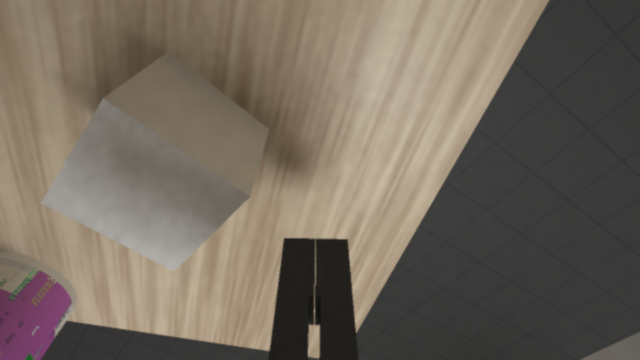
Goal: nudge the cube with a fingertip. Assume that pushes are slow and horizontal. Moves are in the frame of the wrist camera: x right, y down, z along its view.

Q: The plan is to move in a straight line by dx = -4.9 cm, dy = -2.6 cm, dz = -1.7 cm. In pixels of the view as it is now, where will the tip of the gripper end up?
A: (171, 188)

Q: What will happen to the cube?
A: It slides, and turns counterclockwise by about 20° (seen from above).
